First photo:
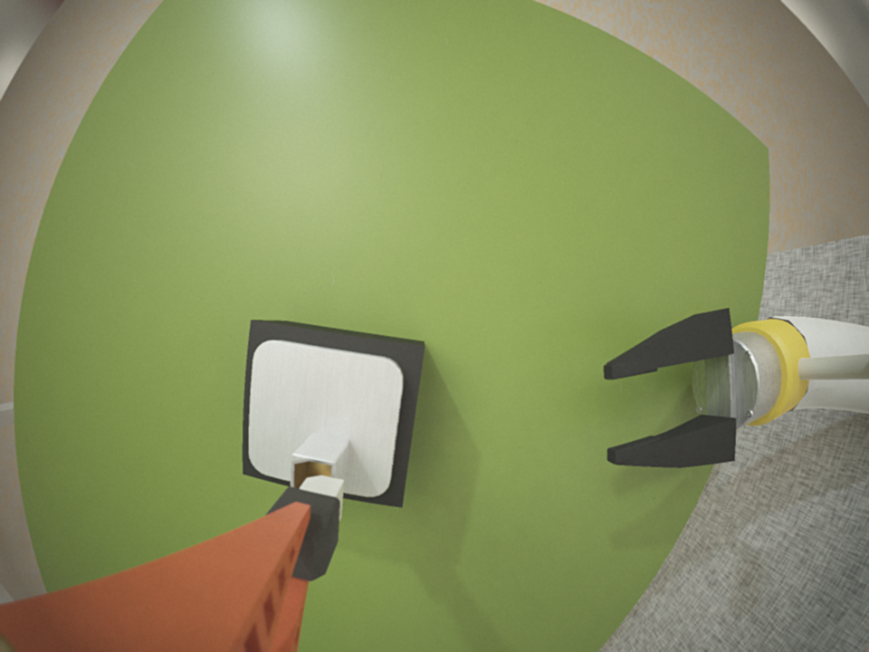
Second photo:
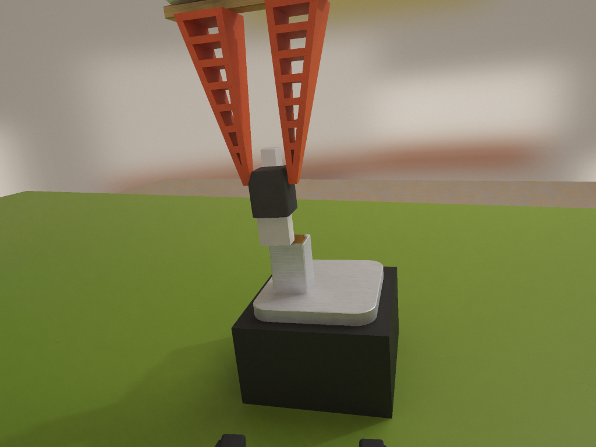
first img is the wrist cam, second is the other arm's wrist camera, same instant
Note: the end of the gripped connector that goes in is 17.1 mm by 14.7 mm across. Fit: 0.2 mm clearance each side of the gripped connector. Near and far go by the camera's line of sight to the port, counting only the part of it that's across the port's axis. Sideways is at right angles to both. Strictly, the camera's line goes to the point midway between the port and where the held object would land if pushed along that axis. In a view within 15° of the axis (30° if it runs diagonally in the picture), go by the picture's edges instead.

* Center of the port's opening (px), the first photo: [312, 481]
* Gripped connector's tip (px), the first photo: [324, 494]
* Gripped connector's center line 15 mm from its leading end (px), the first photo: [313, 514]
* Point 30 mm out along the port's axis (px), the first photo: [286, 519]
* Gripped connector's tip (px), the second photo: [279, 241]
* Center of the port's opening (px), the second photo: [289, 239]
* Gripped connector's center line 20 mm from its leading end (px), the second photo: [274, 206]
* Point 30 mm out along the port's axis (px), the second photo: [284, 187]
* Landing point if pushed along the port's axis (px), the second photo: [279, 242]
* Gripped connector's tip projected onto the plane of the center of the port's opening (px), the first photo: [324, 494]

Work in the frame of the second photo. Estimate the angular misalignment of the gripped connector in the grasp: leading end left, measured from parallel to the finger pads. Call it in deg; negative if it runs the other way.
-1

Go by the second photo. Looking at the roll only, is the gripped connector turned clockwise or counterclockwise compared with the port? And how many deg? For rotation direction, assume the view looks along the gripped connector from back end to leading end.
0 deg

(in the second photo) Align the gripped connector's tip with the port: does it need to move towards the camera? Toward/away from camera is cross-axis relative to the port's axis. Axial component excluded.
No

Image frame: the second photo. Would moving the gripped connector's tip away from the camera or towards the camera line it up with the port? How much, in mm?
4 mm away

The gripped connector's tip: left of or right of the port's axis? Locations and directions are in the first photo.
Right

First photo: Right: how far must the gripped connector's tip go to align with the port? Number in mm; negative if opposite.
-7
